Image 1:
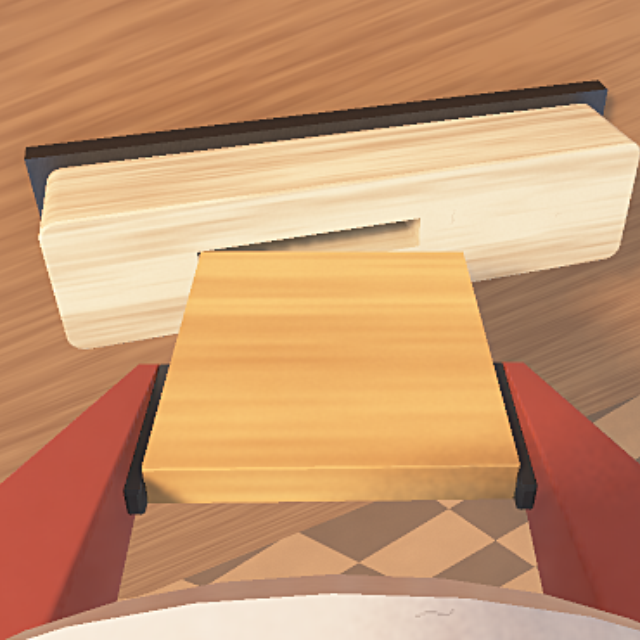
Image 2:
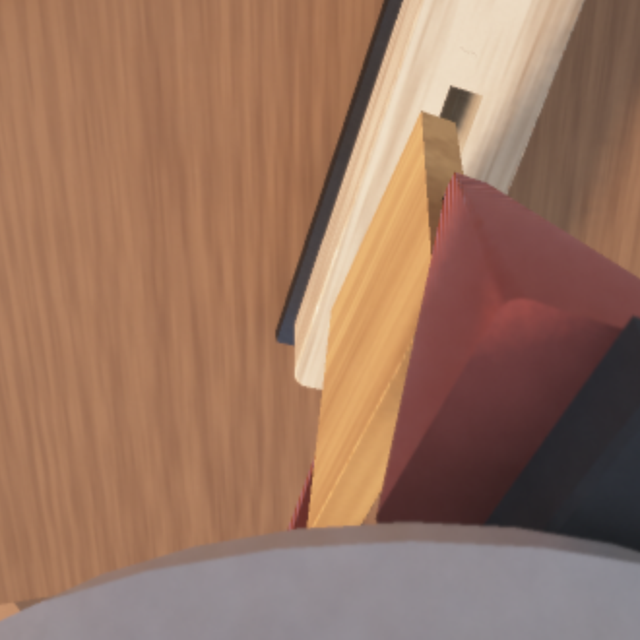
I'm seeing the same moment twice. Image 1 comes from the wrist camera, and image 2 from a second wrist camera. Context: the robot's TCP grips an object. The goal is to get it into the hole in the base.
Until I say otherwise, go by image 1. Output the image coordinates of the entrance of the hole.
(312, 249)
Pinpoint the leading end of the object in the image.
(332, 265)
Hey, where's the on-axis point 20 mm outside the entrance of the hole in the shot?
(336, 310)
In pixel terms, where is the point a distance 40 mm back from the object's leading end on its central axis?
(332, 440)
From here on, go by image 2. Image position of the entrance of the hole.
(428, 194)
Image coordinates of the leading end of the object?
(388, 222)
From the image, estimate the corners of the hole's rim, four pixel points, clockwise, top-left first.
(450, 85), (483, 95), (408, 294), (377, 287)
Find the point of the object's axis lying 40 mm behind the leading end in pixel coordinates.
(386, 395)
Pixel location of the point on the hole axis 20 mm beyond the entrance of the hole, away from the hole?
(446, 232)
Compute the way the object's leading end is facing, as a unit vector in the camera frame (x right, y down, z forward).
[-0.03, -0.51, 0.86]
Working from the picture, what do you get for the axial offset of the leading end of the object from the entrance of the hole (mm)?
21.1 mm
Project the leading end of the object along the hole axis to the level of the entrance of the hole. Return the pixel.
(377, 182)
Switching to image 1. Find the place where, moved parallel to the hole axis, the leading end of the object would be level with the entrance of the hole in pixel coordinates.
(307, 203)
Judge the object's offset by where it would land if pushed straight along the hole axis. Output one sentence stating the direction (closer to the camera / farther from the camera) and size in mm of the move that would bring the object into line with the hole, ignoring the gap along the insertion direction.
Move it 10.7 mm farther from the camera.
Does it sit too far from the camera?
No.
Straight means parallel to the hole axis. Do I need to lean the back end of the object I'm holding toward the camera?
No.
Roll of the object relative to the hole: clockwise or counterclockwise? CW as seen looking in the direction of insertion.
Clockwise
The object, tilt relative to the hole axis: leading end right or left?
Right
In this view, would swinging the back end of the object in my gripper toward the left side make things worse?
Yes
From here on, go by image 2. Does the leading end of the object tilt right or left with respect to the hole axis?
Right
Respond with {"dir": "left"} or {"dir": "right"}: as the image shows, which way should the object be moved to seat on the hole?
{"dir": "right"}
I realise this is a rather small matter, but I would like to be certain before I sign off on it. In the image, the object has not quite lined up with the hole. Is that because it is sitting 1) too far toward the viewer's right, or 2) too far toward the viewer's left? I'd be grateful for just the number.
2
